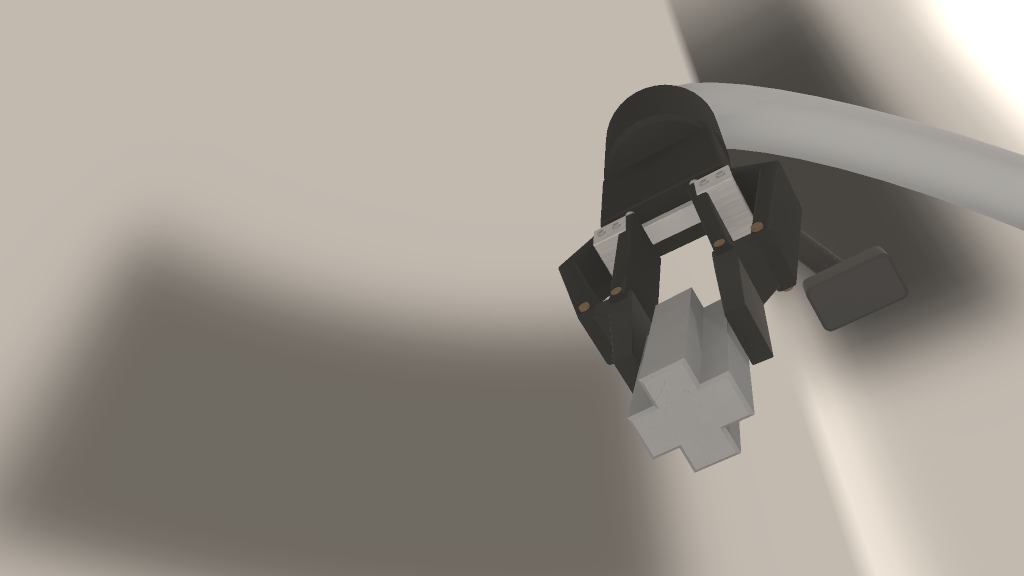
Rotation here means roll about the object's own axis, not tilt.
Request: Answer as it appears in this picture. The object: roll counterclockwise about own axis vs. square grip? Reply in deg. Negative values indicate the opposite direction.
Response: 3
